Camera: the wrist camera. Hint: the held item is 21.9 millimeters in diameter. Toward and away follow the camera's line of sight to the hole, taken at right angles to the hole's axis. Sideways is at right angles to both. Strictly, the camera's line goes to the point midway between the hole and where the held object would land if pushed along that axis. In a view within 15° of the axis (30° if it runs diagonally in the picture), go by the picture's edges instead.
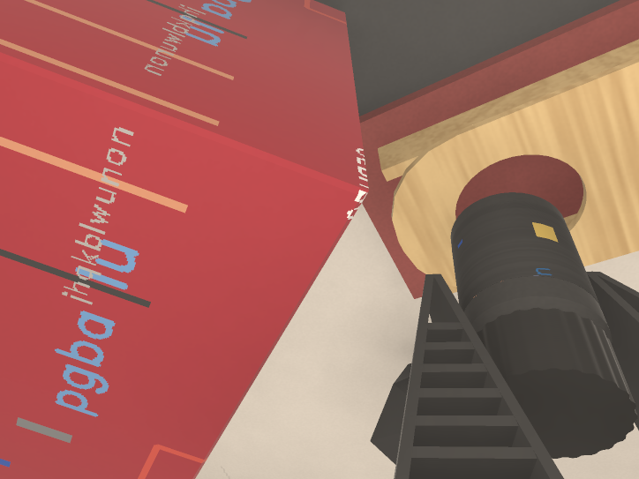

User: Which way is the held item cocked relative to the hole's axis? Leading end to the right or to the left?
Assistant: Right
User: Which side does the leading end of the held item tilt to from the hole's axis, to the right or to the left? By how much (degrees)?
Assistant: 5.4° right
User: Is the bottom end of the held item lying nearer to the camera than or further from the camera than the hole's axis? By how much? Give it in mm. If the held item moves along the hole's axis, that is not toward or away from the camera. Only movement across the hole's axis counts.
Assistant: 2.8 mm further
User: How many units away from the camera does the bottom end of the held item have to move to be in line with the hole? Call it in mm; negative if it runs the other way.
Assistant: -2.8
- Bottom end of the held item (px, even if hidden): x=505, y=230
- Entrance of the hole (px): x=519, y=207
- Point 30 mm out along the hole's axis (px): x=570, y=307
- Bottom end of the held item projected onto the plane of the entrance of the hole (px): x=502, y=224
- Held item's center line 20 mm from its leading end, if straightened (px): x=534, y=294
